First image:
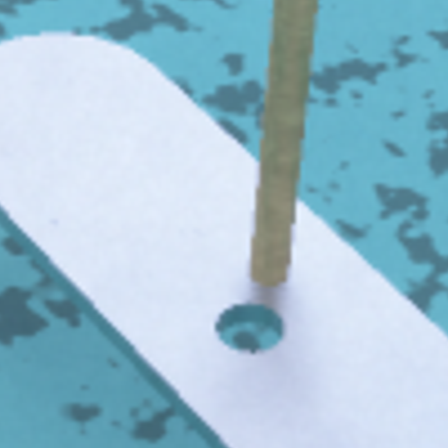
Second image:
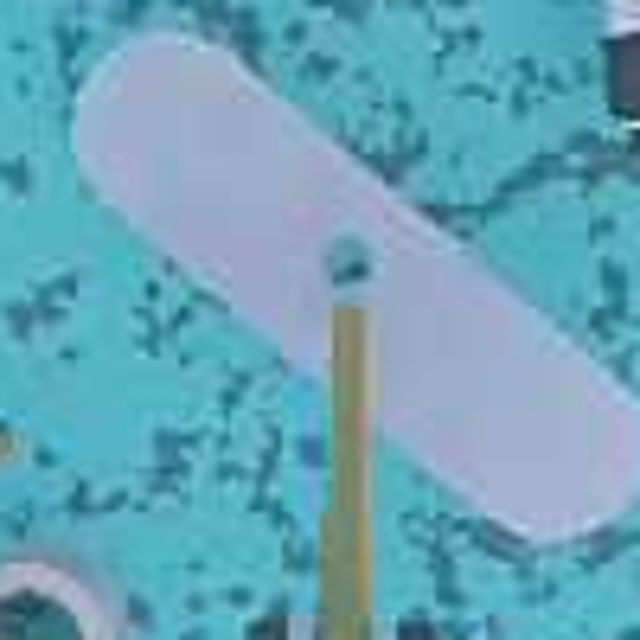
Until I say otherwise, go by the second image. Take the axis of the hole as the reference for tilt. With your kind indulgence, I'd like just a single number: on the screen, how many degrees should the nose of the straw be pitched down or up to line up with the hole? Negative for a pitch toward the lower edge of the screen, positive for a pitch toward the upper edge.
-4°
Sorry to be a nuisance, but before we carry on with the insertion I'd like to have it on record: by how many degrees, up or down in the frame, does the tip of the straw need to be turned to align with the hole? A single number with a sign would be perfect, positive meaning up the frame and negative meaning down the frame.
-4°
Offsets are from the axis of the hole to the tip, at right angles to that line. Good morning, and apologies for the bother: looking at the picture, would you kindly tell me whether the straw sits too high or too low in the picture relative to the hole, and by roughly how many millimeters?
Too low, by 8 mm
